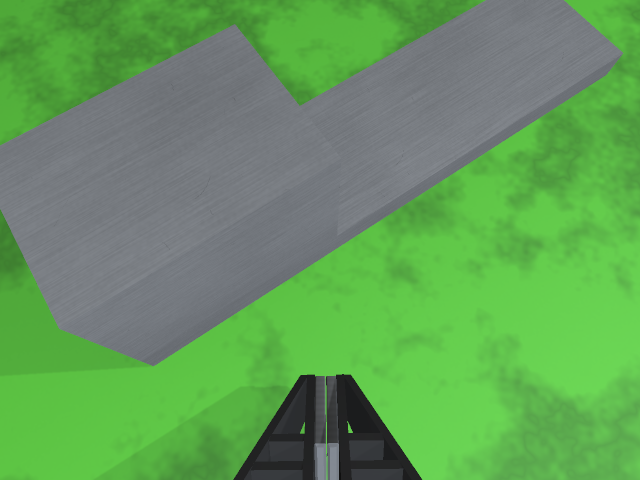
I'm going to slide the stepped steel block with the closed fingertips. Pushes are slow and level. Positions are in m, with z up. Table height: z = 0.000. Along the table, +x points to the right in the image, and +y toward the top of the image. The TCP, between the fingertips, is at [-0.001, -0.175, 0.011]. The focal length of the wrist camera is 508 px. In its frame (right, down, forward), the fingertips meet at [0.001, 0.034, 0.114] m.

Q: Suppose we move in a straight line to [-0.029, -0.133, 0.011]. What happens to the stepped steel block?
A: It slides, and turns clockwise by about 15° (seen from above).
